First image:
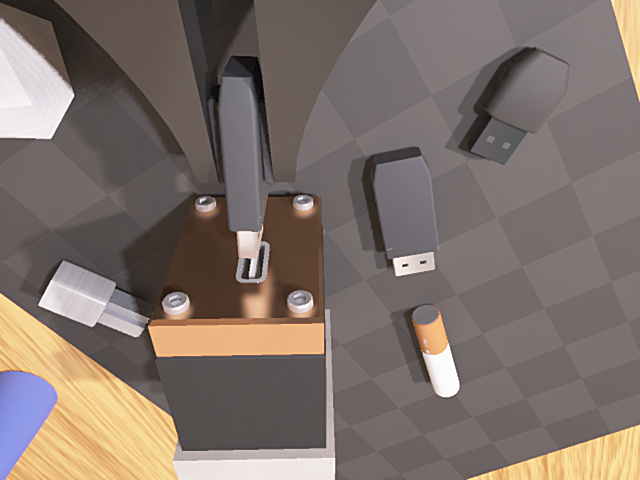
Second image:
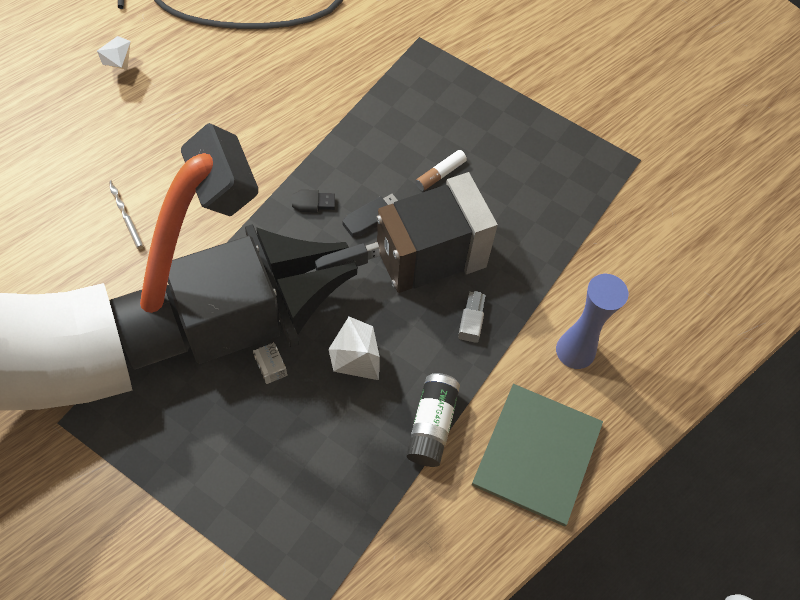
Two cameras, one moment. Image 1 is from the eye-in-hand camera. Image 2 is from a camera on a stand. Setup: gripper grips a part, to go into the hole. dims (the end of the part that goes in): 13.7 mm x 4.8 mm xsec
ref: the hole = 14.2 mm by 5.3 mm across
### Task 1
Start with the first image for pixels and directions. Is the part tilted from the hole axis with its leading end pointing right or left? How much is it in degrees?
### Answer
Left, 2.2°
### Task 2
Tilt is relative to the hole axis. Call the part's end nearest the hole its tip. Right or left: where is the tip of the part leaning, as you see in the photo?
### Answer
left
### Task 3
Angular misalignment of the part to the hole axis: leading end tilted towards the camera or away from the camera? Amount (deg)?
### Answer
Towards, 1.0°
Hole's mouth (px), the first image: [253, 261]
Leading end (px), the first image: [251, 242]
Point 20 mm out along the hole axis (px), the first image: [246, 196]
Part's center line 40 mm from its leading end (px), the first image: [241, 88]
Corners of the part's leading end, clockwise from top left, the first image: [245, 226], [263, 226], [257, 259], [238, 258]
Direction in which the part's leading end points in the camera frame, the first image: [-0.03, 0.82, 0.58]
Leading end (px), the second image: [378, 249]
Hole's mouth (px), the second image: [386, 246]
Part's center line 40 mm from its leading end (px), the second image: [323, 266]
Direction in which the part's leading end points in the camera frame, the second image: [0.93, -0.31, 0.17]
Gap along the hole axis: 6.2 mm
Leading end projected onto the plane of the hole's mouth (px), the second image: [386, 246]
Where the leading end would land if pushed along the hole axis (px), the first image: [253, 261]
